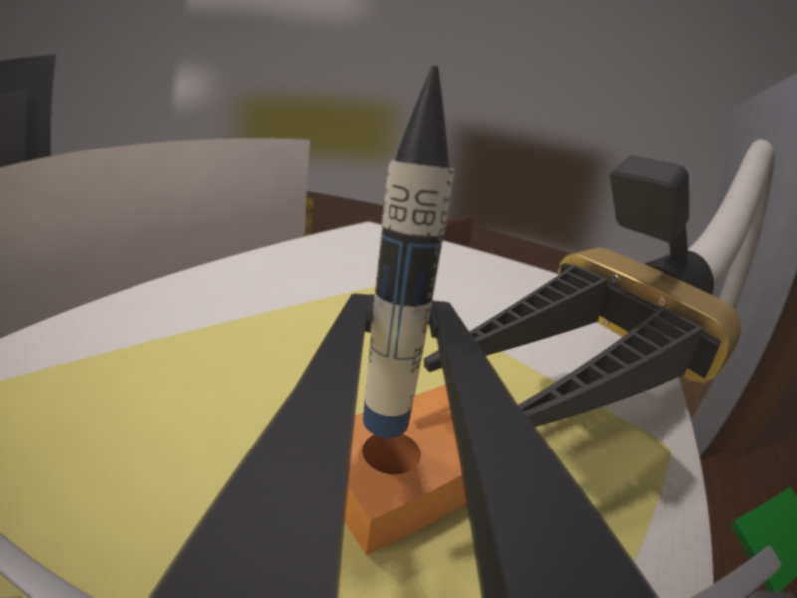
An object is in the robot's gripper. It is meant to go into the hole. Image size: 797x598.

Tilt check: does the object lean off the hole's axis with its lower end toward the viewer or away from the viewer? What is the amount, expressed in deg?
toward, 1 degree

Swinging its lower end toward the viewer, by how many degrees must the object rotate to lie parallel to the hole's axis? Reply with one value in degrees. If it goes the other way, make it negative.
-1

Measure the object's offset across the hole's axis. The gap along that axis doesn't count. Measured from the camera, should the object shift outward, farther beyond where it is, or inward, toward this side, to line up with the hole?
Inward

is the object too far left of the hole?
yes

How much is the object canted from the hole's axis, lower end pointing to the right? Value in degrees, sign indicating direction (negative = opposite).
0

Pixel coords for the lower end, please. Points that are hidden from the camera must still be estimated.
(385, 422)

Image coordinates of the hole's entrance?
(391, 451)

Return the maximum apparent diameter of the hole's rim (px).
60 px

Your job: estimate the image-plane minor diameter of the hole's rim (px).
44 px

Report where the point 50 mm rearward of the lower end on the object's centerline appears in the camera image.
(402, 304)

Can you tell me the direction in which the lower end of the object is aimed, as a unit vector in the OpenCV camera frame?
[-0.12, 0.91, 0.40]

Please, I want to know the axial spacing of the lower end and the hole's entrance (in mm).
15 mm

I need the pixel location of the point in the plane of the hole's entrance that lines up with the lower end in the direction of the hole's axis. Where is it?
(382, 447)
